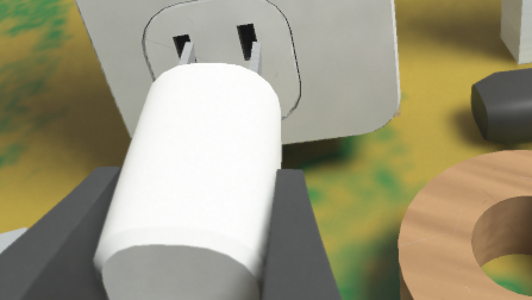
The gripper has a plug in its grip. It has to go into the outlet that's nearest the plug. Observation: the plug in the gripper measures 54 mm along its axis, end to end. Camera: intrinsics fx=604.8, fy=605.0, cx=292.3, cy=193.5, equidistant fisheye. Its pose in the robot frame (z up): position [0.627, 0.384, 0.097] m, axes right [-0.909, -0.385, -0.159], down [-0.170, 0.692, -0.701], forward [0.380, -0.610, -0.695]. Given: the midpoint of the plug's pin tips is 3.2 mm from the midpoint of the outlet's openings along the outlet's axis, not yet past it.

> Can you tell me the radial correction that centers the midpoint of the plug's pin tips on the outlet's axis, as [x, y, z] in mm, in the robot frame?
[0.8, 0.3, 0.1]
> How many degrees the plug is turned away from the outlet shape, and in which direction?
9° clockwise
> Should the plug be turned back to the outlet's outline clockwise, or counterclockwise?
counterclockwise
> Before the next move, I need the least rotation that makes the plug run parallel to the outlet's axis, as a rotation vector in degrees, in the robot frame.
[-1, 0, 2]
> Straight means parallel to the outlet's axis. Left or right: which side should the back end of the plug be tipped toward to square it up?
Right
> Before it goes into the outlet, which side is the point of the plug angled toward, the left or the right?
It's angled toward the right.
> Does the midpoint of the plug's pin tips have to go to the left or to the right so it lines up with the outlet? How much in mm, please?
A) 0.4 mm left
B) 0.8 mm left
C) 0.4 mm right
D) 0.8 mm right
B
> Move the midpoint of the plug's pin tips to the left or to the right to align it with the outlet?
left
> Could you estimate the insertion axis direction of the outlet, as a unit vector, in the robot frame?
[0.40, -0.92, 0.00]
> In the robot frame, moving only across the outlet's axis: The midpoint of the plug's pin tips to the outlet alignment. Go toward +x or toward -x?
+x
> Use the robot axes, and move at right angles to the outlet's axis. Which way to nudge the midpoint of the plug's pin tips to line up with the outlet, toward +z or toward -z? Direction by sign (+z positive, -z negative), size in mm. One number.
0.1
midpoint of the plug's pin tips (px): (225, 77)
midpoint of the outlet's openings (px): (222, 69)
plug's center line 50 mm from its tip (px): (188, 285)
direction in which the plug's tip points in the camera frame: [0.02, -0.70, 0.71]
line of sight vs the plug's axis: 34 degrees
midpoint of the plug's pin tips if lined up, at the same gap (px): (221, 78)
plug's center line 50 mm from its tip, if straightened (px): (199, 286)
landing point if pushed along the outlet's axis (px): (227, 68)
